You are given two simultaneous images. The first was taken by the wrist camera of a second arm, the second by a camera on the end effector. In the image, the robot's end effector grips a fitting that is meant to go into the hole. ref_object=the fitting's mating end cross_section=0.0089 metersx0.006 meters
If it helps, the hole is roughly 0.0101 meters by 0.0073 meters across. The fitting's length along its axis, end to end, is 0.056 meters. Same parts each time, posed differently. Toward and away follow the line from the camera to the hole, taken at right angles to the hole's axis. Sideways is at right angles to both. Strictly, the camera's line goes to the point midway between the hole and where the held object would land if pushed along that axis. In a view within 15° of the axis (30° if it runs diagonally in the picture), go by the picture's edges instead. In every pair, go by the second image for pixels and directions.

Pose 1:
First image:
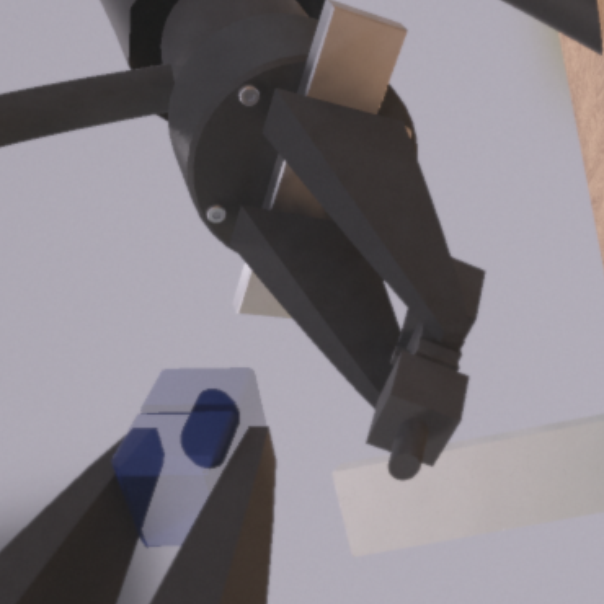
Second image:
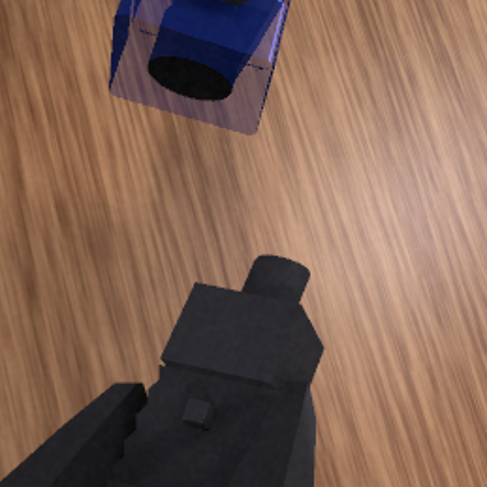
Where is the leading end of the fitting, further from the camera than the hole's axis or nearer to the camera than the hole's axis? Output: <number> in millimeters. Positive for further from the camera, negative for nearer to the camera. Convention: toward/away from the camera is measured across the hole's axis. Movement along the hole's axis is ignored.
30
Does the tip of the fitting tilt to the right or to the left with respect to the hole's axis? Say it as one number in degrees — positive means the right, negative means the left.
9.2
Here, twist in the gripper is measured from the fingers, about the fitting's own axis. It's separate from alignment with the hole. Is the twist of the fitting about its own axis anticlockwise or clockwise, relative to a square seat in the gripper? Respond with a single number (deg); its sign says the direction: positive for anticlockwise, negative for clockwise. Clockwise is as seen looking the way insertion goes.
0.3
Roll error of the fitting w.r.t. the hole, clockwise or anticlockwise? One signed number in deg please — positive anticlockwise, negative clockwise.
24.8

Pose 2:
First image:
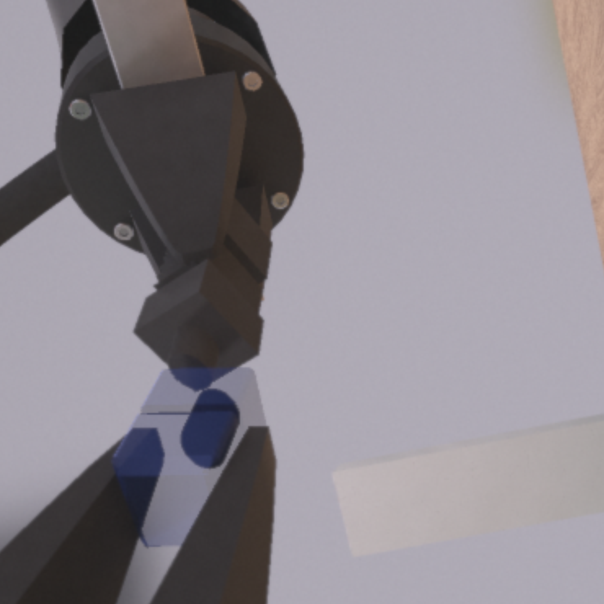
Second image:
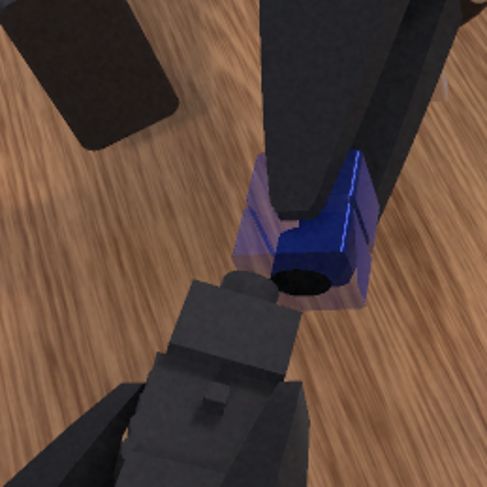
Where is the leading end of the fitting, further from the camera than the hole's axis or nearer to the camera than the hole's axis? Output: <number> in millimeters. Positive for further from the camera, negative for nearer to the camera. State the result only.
-2
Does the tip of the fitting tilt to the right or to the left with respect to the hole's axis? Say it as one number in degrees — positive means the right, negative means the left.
3.3
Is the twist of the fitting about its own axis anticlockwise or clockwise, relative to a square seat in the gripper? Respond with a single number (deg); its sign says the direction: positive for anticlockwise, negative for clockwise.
-25.5
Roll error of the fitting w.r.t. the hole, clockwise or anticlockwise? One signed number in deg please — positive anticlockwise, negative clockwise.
-28.5
